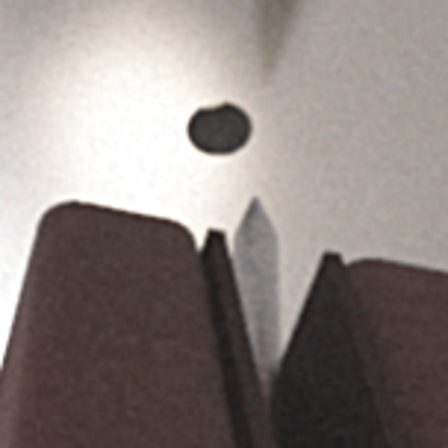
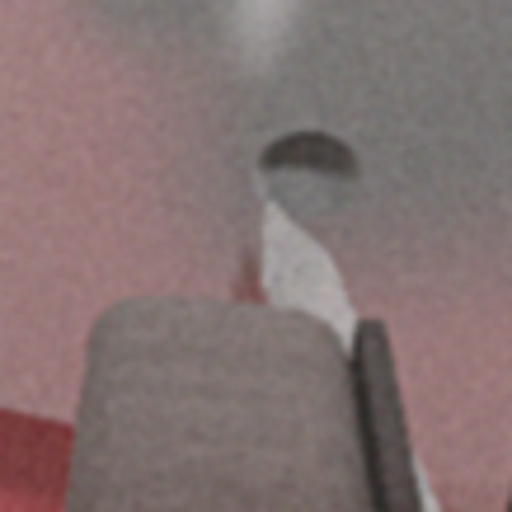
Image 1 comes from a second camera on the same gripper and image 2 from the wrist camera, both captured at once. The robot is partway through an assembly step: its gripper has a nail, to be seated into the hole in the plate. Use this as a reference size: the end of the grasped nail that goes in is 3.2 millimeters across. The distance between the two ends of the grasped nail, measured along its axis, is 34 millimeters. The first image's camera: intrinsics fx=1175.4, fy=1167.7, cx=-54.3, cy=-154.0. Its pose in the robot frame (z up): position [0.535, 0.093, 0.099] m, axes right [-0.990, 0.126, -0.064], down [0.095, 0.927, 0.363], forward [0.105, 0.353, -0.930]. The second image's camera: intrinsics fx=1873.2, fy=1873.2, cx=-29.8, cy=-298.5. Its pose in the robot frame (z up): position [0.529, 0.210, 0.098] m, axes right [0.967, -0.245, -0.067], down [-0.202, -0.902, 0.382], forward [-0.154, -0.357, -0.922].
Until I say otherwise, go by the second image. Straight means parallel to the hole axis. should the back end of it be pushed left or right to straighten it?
left
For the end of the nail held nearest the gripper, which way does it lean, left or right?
right
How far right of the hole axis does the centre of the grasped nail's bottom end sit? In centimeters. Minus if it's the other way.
-0.2
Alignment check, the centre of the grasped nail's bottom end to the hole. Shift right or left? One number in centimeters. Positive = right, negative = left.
0.2
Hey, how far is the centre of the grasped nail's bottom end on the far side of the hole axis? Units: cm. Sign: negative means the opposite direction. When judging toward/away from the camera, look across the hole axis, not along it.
-0.3
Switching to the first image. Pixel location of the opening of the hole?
[218, 129]
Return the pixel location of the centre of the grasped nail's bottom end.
[255, 198]
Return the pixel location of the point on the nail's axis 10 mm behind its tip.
[256, 288]
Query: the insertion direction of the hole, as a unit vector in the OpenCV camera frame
[0.06, -0.36, 0.93]
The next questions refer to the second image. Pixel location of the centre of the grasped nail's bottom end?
[269, 205]
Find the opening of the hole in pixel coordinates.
[307, 175]
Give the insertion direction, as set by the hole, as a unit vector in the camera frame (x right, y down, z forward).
[0.07, -0.38, 0.92]
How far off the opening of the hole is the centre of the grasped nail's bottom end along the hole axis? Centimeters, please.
0.5 cm
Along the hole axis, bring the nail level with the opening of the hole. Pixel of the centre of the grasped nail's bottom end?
[261, 138]
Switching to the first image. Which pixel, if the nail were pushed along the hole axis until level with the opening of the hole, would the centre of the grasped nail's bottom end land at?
[243, 155]
